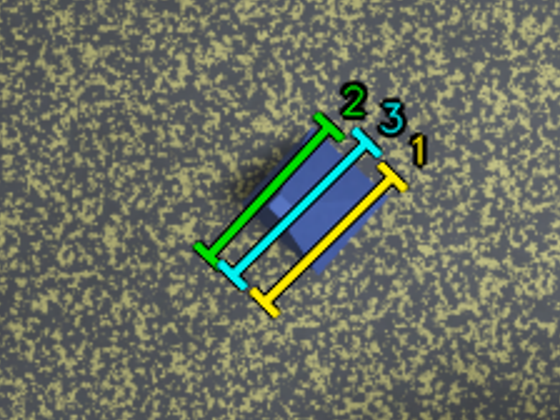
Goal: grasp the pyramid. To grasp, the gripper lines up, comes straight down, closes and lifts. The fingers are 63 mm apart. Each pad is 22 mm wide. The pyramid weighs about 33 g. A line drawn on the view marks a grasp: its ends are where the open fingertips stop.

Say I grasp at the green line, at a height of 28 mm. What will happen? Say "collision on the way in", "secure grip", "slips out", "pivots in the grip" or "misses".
secure grip
